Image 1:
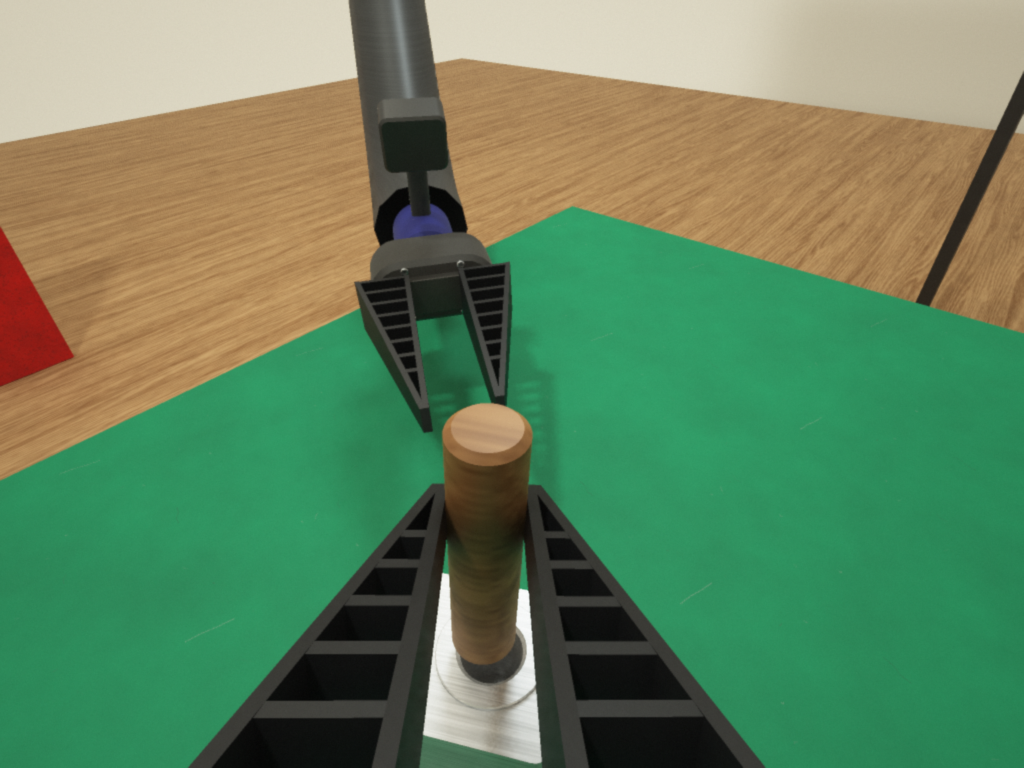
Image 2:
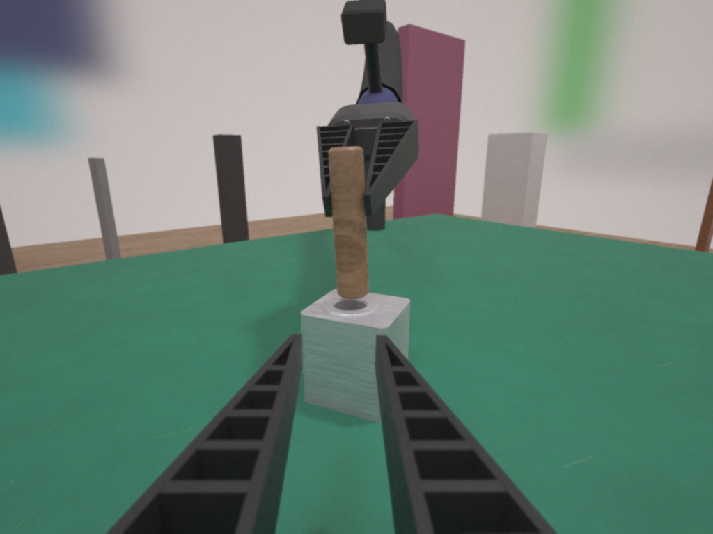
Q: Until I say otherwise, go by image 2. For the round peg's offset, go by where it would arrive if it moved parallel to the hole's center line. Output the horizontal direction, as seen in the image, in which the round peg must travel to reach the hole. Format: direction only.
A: left

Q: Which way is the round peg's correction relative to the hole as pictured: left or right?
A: Left

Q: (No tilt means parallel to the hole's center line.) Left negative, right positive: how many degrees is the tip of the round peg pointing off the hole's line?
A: 3°

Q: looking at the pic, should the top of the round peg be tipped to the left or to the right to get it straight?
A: right

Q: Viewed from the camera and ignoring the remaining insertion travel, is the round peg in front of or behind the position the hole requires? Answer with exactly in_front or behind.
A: in_front

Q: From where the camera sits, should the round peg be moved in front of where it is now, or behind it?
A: behind

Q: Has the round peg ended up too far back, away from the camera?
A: No
